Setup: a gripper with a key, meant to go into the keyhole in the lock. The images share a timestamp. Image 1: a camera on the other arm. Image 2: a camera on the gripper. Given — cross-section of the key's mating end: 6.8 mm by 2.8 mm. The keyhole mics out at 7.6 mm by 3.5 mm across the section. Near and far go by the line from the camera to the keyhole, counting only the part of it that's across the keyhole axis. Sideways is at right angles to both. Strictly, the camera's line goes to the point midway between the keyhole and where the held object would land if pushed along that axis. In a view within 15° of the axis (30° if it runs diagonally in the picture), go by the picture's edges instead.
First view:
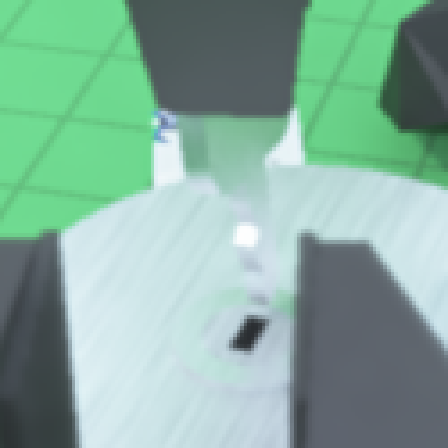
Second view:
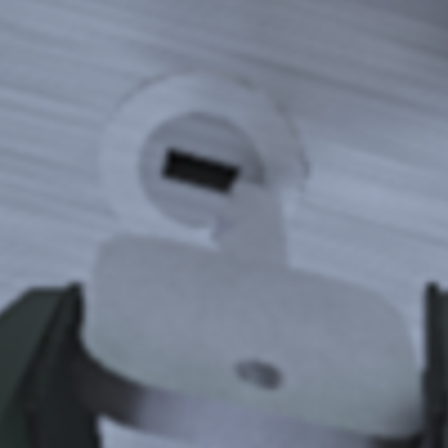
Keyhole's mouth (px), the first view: (249, 333)
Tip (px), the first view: (261, 300)
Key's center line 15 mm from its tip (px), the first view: (249, 199)
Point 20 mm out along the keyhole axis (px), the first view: (240, 212)
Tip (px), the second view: (243, 195)
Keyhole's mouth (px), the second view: (200, 171)
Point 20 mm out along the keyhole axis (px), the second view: (159, 266)
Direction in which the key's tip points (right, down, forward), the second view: [-0.12, -0.52, 0.85]
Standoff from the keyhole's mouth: 2.2 mm
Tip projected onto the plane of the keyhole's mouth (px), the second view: (246, 185)
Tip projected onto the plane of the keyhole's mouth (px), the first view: (262, 312)

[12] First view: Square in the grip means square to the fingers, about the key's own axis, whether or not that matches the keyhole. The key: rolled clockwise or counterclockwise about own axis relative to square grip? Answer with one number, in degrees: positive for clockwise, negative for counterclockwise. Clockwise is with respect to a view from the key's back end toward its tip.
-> +17

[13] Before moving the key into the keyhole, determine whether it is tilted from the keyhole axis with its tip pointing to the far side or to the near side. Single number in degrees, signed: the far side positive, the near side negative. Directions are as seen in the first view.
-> -11

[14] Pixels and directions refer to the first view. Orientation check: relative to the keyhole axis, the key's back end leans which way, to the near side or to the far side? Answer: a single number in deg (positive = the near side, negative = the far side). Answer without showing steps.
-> -11

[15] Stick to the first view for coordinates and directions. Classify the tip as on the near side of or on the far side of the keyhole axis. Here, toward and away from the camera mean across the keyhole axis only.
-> Far side

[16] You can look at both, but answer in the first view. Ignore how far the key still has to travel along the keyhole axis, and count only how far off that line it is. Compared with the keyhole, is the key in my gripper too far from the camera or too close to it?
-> It's too far from the camera.

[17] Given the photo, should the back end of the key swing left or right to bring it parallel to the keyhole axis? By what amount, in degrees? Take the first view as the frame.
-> 3° right

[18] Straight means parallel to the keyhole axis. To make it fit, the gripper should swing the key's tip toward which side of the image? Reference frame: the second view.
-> Right

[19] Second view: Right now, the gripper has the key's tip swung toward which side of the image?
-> Left
